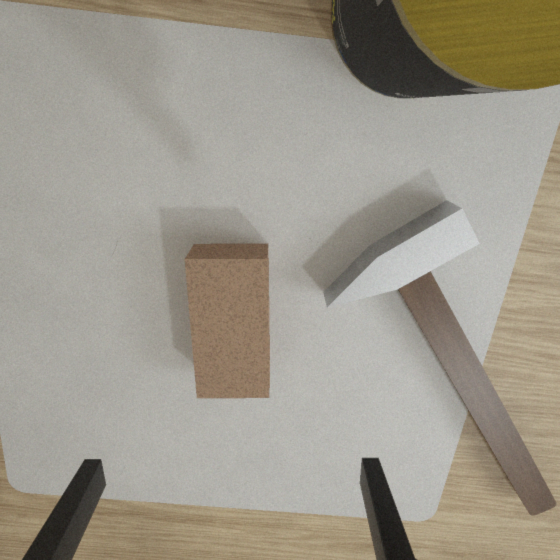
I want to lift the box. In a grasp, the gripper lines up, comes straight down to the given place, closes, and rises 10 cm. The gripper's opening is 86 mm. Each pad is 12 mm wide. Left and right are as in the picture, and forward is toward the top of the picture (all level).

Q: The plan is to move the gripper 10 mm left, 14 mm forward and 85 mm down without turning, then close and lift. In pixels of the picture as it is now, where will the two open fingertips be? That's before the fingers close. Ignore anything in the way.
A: (142, 319) and (313, 318)

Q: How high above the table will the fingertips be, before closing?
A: 31 mm

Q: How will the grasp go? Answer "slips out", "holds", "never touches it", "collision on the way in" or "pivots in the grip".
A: never touches it

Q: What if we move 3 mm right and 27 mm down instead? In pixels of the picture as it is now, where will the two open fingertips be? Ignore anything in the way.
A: (137, 419) and (357, 418)

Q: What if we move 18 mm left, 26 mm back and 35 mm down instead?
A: (101, 455) and (300, 454)

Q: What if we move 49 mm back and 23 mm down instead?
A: (140, 520) and (343, 518)
